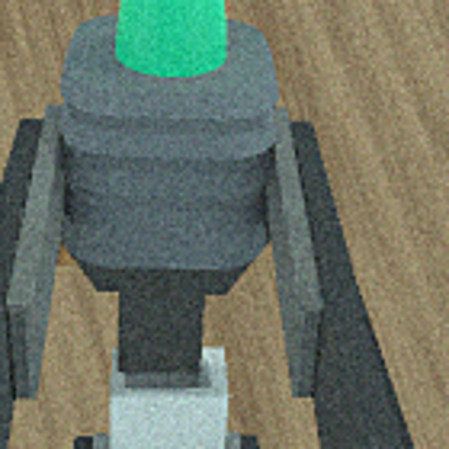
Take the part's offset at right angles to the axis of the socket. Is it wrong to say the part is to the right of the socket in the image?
Yes
